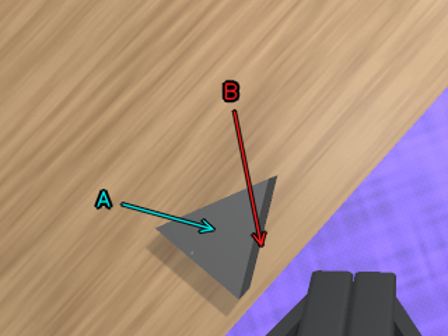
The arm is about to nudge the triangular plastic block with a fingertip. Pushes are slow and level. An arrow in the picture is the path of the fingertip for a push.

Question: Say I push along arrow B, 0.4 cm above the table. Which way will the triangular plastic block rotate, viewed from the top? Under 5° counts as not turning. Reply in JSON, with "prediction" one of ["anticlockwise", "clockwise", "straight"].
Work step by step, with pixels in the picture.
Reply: The push goes from (234, 111) to (261, 244).
In the picture, it goes mostly down.
The center of mass is at (227, 231).
The push's line passes right of the center of mass.
Pushing down, right of the center of mass, turns it clockwise.
Answer: {"prediction": "clockwise"}
